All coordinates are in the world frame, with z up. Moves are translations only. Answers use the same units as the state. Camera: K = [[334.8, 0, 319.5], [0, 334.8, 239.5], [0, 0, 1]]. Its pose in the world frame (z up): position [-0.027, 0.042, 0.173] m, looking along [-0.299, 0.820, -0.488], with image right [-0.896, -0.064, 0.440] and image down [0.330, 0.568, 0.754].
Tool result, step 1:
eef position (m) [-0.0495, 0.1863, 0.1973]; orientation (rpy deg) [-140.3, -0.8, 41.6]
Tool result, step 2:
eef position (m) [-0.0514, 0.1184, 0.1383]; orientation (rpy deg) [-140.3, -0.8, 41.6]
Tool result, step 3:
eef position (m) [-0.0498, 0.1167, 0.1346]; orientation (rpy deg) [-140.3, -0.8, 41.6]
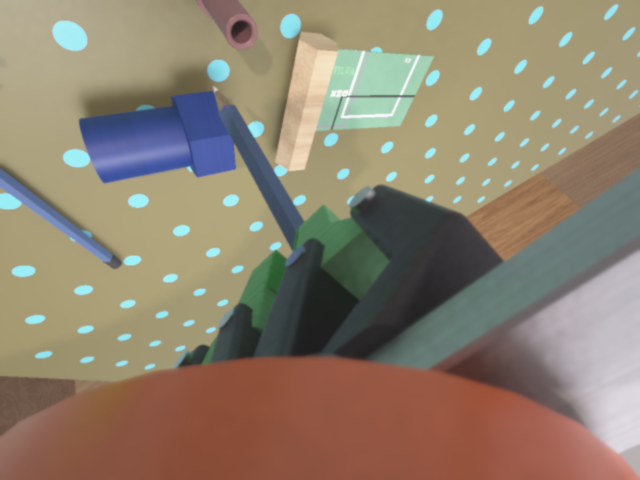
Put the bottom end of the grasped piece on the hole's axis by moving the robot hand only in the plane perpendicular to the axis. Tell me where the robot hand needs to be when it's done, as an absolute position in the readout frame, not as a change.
[-0.0661, 0.1034, 0.1346]

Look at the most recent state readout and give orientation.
[-140.3, -0.8, 41.6]

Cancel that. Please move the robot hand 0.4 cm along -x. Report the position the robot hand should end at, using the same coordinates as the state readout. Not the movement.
[-0.0538, 0.1167, 0.1346]
